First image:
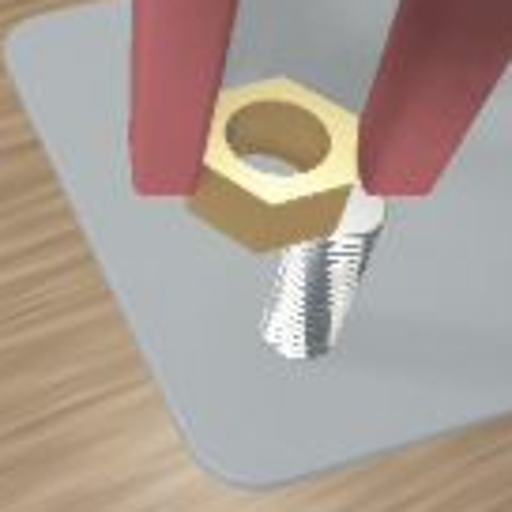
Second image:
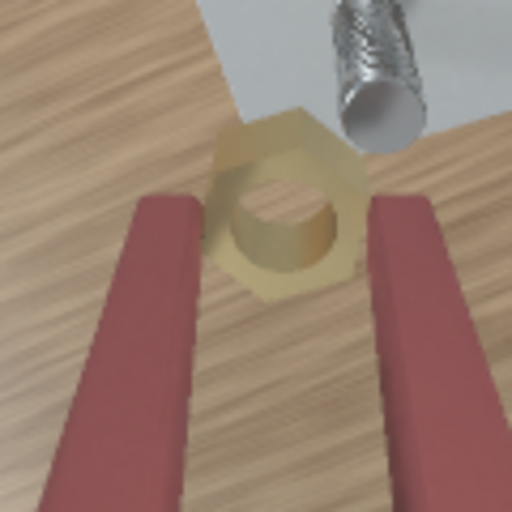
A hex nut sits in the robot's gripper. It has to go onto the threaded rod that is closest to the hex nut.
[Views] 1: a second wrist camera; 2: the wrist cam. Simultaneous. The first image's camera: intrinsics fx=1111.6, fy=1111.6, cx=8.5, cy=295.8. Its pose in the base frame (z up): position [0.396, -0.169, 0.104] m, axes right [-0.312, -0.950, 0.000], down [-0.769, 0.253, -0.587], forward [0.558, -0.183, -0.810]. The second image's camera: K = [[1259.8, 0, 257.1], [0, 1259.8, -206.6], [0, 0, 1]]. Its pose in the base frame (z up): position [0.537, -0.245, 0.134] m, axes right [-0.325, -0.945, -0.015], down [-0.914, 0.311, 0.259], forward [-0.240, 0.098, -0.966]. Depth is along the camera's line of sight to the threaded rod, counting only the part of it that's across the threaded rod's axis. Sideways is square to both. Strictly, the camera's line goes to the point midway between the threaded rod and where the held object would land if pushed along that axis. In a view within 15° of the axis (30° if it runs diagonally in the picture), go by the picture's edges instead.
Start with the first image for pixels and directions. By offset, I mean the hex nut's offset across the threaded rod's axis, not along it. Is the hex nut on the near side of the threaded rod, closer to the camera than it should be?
Yes
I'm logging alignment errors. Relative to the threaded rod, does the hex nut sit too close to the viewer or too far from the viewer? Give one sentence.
It sits too close to the viewer.
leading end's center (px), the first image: (262, 191)
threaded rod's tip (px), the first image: (345, 203)
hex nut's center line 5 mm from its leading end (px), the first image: (271, 160)
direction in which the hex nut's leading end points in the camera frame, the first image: [0.00, 0.59, 0.81]
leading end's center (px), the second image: (283, 180)
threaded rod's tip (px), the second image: (383, 117)
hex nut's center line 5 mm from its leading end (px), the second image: (284, 206)
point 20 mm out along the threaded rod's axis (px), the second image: (400, 222)
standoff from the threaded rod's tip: 6 mm
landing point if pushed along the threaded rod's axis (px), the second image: (283, 148)
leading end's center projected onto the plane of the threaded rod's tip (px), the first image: (252, 229)
